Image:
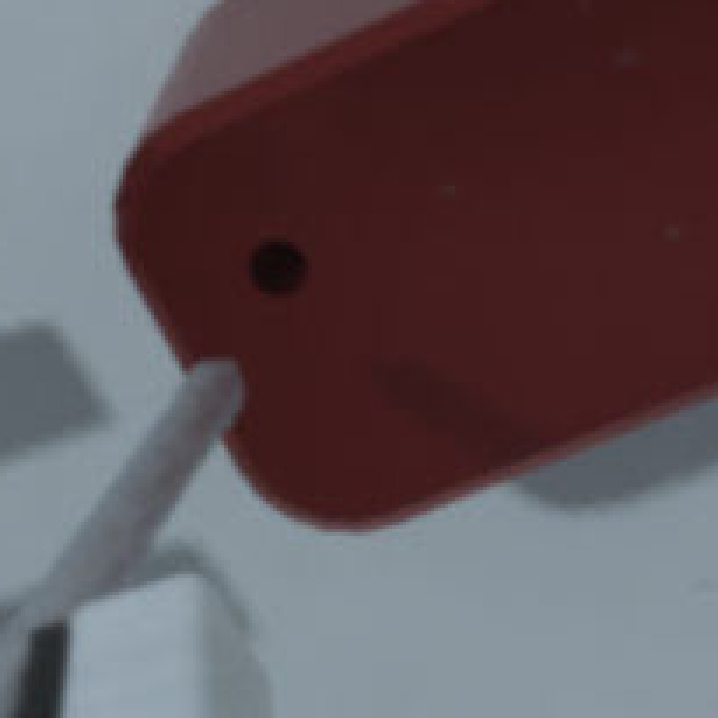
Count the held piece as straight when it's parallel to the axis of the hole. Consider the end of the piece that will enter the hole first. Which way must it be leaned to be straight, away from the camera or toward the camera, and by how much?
Toward the camera, 5°
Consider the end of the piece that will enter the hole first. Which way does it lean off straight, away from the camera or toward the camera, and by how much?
Away from the camera, 5°
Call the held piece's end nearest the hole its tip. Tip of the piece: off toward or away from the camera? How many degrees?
Away, 5°
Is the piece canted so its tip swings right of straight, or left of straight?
Right
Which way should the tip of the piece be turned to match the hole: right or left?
Left
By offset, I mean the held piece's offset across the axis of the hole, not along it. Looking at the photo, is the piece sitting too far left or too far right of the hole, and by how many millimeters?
Too far left, 1 mm
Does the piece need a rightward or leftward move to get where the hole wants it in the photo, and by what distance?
Rightward, 1 mm
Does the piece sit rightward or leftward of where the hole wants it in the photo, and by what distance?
Leftward, 1 mm
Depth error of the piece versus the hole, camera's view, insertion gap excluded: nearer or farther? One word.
farther
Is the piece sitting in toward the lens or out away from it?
out
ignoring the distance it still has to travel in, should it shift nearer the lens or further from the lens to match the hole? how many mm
nearer the lens, 2 mm
